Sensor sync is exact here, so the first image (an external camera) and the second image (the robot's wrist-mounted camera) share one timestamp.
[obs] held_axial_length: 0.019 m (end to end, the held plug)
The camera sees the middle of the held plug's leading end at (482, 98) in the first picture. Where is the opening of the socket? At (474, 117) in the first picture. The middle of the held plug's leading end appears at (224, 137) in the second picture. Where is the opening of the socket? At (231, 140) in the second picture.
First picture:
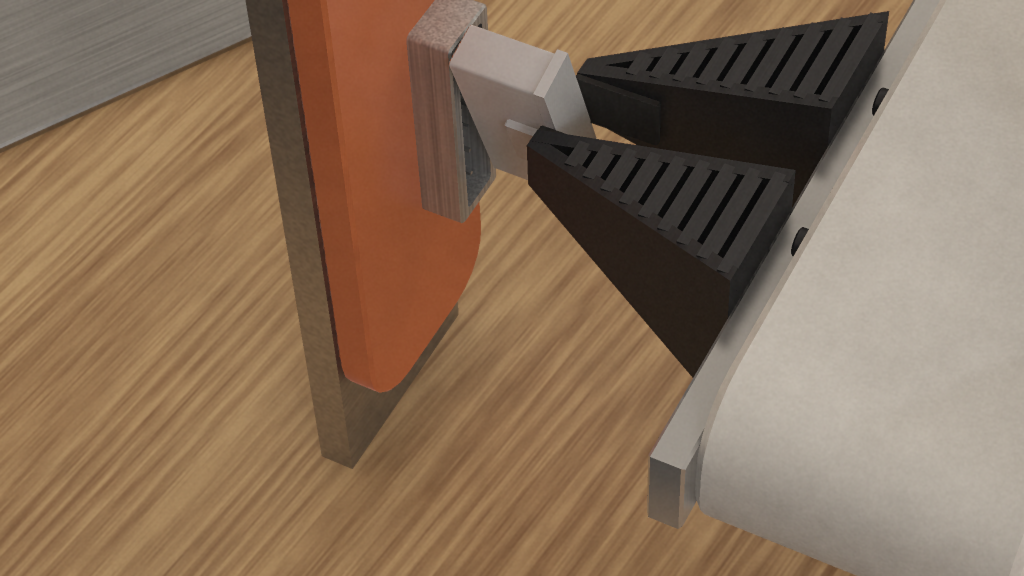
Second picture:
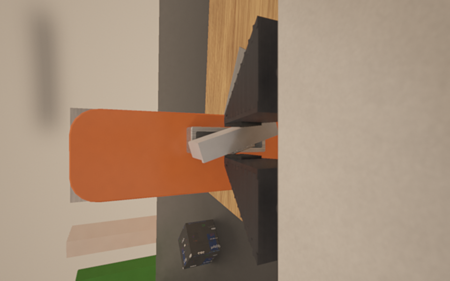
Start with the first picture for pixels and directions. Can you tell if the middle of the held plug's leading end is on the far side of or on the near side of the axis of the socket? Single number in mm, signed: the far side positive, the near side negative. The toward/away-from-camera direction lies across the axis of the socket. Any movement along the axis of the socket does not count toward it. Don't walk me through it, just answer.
-2.5

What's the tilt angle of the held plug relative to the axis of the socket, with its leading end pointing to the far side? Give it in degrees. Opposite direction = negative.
+1.2

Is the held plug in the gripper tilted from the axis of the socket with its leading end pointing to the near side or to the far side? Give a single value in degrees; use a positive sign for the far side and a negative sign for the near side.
+1.2

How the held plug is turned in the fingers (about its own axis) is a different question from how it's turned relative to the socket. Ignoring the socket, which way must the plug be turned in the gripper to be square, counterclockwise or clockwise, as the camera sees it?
It must be turned clockwise in the gripper.

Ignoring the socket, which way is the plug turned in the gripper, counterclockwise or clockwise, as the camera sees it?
It's turned counterclockwise in the gripper.

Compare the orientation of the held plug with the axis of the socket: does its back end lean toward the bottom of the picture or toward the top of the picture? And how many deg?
0.4° down

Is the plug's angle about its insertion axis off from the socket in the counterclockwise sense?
Yes.

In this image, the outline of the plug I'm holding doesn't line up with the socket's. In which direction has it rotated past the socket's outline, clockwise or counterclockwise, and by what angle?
Counterclockwise, 18.0°.
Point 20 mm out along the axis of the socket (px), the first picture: (576, 154)
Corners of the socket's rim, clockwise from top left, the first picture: (481, 20), (491, 177), (468, 209), (457, 53)
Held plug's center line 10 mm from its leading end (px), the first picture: (532, 116)
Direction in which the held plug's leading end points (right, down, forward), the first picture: [-0.88, -0.34, 0.34]
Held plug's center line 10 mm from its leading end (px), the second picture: (233, 138)
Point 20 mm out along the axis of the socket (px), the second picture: (250, 140)
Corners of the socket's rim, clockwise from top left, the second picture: (195, 131), (262, 132), (262, 147), (195, 148)
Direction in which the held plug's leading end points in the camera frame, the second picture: [-0.41, -0.02, 0.91]
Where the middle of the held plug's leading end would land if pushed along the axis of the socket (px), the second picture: (223, 137)
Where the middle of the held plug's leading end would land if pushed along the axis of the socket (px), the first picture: (476, 96)

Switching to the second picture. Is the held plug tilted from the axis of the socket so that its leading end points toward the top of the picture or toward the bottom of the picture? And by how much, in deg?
1.0° up
